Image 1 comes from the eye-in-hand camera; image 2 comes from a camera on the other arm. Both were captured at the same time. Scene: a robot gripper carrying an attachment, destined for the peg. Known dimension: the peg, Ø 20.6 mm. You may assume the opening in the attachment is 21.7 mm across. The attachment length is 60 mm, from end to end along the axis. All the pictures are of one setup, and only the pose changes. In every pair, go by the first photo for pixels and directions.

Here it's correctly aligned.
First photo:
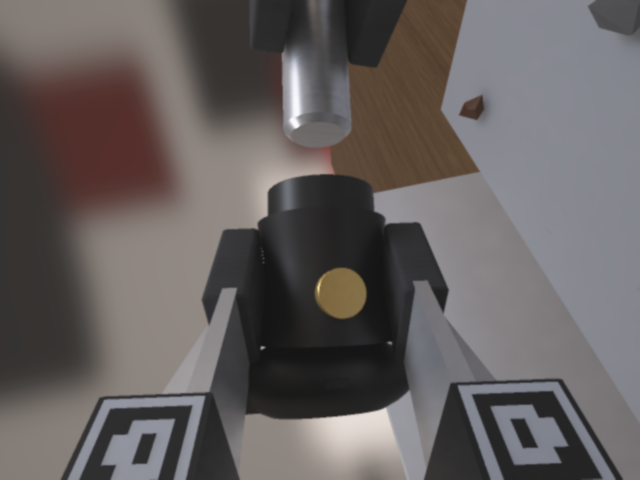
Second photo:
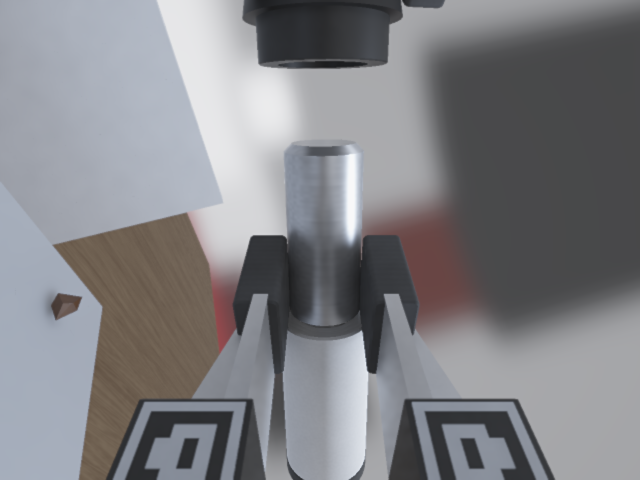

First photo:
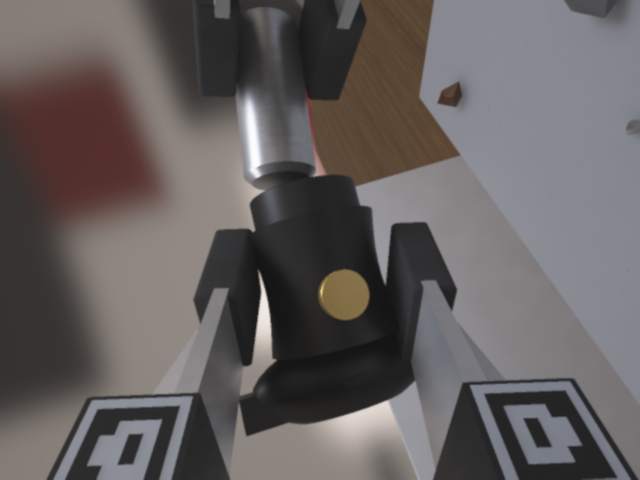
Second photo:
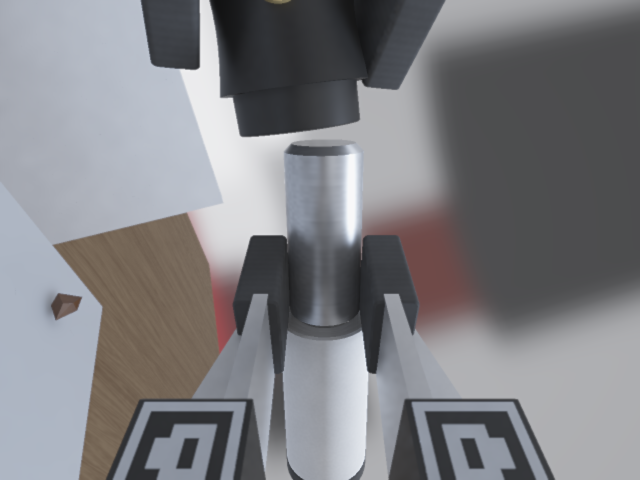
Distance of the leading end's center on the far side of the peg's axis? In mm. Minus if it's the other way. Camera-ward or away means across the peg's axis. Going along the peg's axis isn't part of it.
3
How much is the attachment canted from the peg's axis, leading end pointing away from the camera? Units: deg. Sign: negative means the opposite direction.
-2
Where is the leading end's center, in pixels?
(302, 194)
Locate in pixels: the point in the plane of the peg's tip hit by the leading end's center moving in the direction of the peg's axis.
(300, 182)
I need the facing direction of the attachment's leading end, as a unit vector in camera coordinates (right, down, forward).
[-0.23, -0.96, 0.13]

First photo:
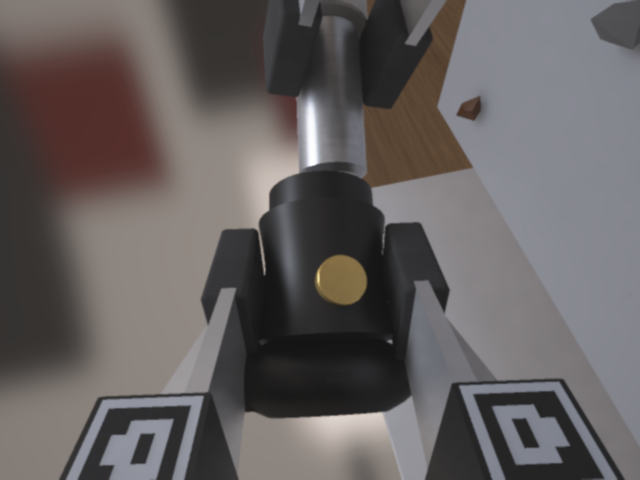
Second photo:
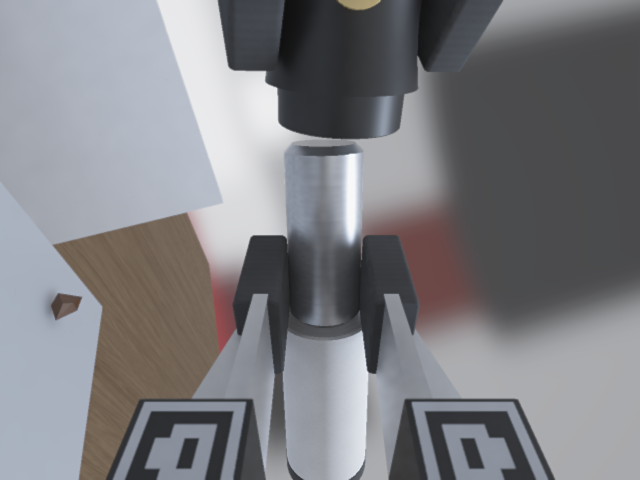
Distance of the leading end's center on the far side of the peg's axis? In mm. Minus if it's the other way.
0
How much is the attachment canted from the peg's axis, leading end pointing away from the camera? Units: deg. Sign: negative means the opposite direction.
10
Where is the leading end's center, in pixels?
(320, 195)
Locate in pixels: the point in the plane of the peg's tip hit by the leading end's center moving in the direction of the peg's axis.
(319, 180)
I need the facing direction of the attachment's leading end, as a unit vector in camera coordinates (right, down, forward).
[-0.04, -0.94, 0.34]

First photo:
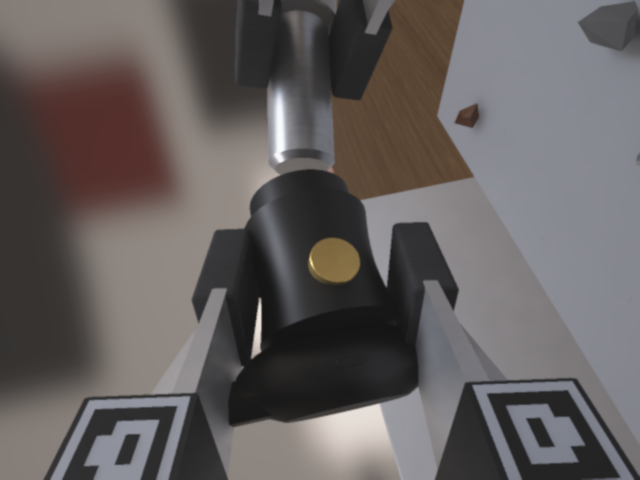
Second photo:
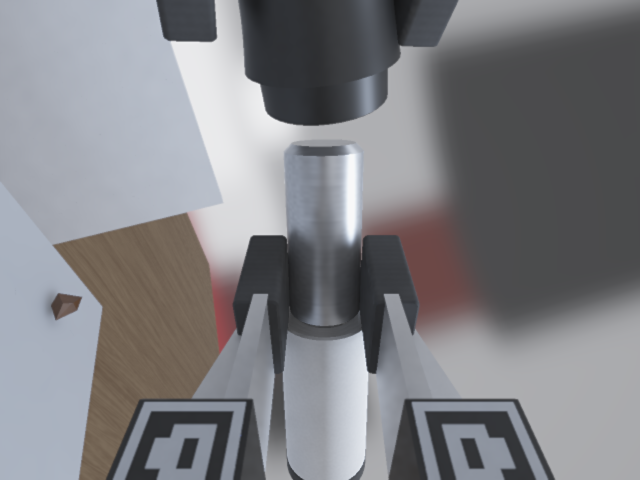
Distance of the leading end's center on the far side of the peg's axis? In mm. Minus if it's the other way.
2
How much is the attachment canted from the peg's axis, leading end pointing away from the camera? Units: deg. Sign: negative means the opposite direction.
18
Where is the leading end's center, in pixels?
(299, 202)
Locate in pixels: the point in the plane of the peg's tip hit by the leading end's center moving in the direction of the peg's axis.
(298, 170)
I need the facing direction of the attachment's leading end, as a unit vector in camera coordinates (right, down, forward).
[-0.22, -0.85, 0.49]

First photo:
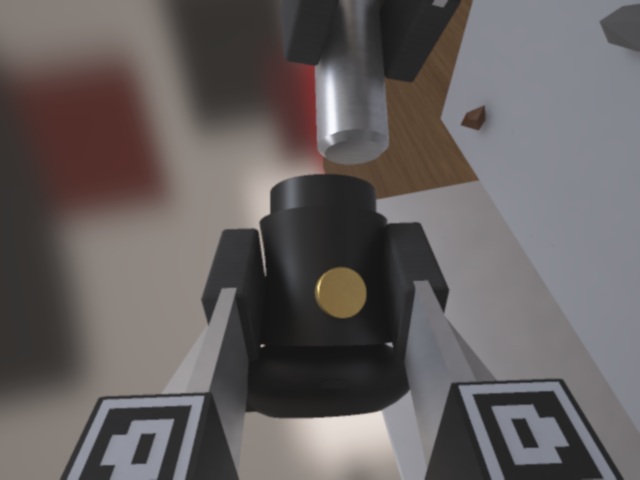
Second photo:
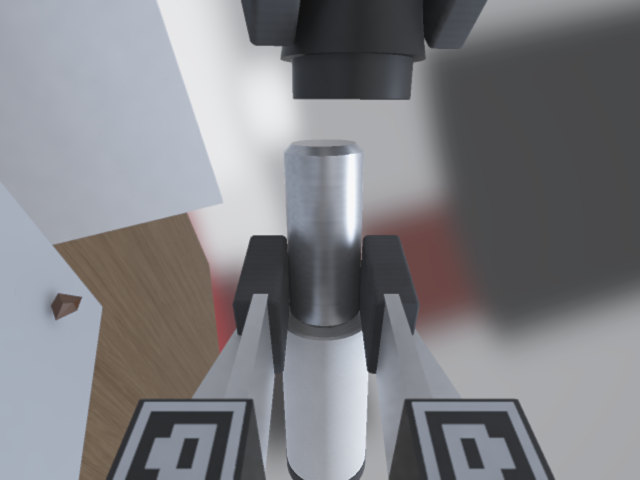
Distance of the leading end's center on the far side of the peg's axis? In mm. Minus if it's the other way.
4
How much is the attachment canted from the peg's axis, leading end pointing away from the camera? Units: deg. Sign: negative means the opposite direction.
0
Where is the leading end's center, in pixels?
(322, 193)
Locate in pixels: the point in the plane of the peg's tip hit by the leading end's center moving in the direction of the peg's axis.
(321, 160)
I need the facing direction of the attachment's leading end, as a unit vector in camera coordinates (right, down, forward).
[-0.01, -0.98, 0.21]
